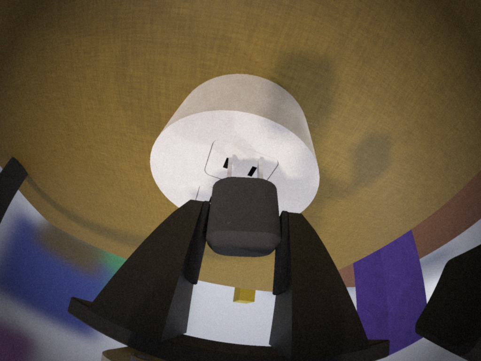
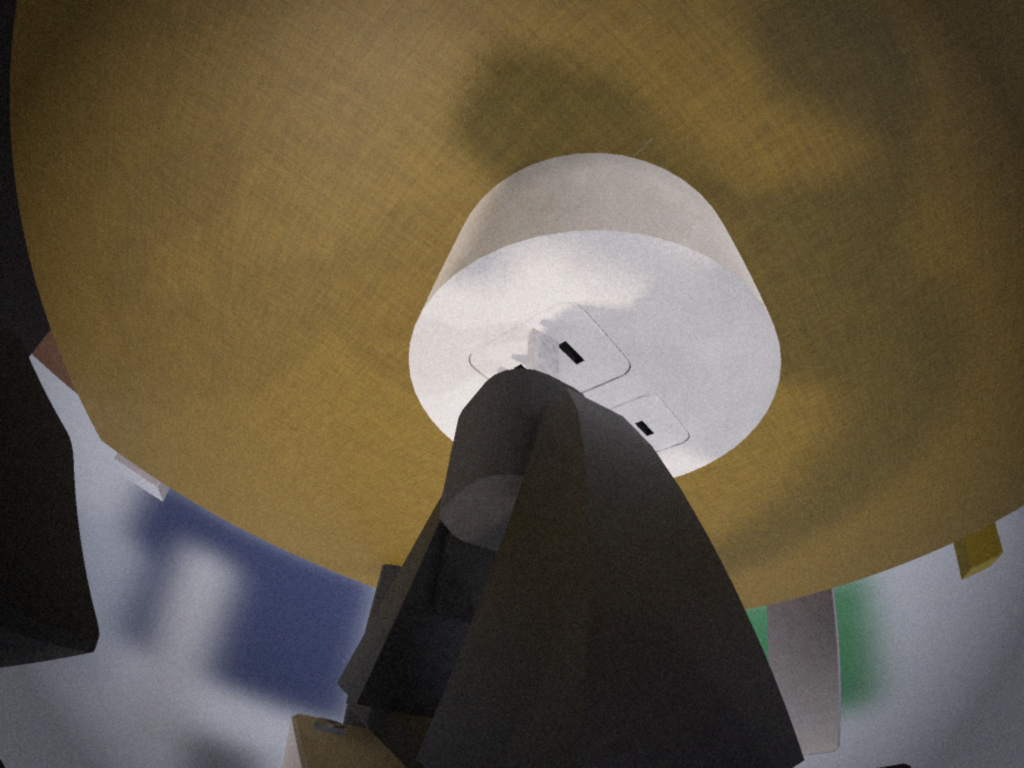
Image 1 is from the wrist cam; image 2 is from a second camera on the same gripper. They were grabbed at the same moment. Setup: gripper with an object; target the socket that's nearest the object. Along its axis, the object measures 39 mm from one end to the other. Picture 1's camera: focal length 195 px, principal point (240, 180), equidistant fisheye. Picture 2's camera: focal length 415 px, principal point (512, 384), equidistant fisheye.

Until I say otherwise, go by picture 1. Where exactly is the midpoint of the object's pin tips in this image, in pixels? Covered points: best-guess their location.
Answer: (245, 162)

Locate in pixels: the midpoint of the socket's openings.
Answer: (239, 167)

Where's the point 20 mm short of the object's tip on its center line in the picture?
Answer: (244, 200)

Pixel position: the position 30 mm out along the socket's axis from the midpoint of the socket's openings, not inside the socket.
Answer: (230, 223)

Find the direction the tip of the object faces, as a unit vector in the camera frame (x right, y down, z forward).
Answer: [0.03, -0.77, 0.63]

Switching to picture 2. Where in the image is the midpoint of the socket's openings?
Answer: (548, 364)

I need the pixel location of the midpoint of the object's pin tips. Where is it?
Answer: (527, 355)

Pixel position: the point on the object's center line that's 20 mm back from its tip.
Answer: (521, 430)

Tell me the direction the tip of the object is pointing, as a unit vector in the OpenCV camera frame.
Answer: [0.08, -0.72, 0.69]

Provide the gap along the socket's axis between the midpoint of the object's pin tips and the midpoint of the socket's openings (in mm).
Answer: 3.3

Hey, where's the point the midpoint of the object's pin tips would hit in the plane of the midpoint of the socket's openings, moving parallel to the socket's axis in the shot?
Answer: (528, 344)

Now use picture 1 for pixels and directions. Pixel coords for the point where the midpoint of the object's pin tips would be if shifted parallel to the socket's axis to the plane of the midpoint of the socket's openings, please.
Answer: (245, 157)

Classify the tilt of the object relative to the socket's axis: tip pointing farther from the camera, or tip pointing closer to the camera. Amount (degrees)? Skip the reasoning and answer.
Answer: 1° closer

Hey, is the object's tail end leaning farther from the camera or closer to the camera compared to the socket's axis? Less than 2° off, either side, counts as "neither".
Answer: neither

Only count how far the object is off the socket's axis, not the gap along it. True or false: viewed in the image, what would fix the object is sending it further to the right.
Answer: False

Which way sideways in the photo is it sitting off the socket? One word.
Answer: right

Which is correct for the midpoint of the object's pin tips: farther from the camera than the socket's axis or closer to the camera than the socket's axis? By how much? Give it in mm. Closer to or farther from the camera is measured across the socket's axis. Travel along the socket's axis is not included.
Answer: 6.9 mm closer

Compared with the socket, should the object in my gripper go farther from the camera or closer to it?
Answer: It should go farther from the camera.

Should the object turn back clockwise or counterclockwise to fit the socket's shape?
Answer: clockwise

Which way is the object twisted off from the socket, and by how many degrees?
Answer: Counterclockwise, 17°

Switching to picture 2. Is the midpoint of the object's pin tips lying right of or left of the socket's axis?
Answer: Left

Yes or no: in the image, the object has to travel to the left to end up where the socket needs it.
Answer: No

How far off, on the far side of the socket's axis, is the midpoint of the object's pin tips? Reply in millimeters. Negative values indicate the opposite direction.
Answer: -5.3

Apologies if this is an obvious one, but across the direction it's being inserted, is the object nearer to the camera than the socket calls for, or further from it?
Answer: nearer
